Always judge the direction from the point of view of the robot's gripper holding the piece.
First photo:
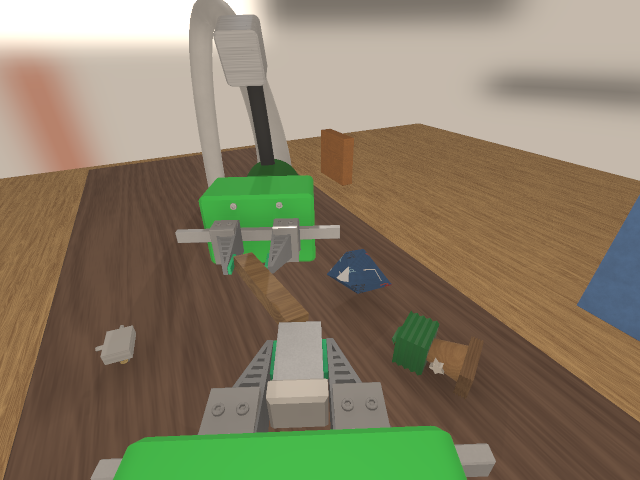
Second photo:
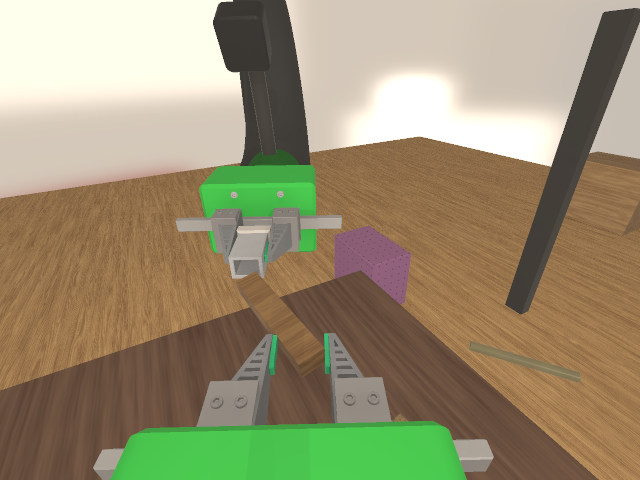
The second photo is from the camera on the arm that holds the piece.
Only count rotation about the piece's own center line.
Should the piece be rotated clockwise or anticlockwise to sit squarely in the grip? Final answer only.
Clockwise
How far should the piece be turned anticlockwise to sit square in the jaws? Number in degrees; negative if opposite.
-8
